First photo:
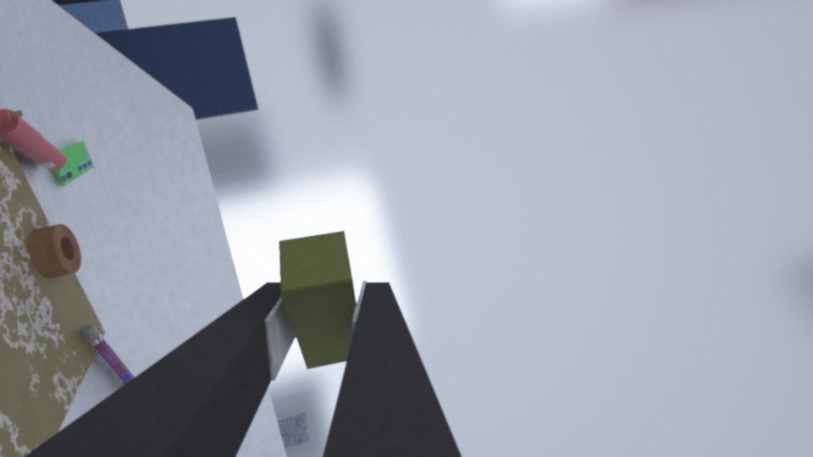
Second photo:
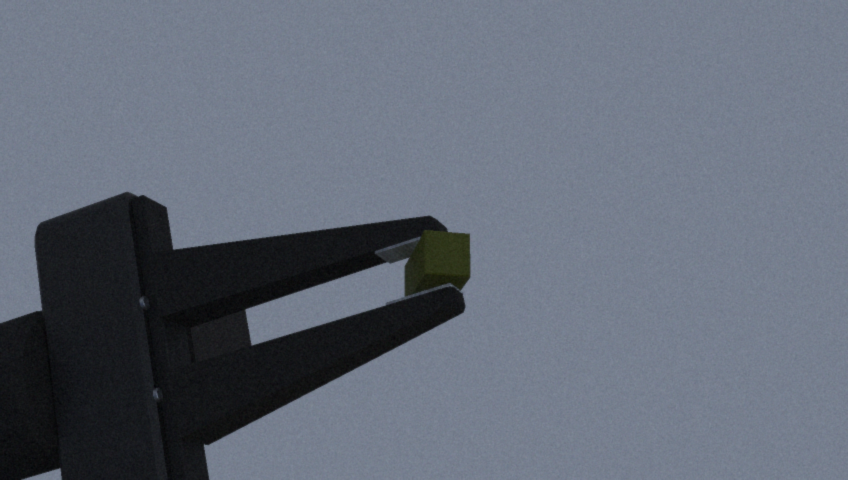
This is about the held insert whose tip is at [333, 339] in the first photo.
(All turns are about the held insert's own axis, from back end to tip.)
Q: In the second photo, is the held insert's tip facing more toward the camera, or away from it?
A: toward
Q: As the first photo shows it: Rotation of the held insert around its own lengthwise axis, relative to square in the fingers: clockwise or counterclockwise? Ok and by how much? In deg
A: counterclockwise, 12.4 deg
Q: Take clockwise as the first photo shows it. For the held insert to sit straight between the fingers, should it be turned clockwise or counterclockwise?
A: clockwise
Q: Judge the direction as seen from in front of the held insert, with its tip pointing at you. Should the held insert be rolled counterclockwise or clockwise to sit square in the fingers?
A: counterclockwise
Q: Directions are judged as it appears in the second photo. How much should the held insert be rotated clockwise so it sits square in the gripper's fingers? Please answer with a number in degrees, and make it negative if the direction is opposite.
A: -12.4
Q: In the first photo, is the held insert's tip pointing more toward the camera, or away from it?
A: away
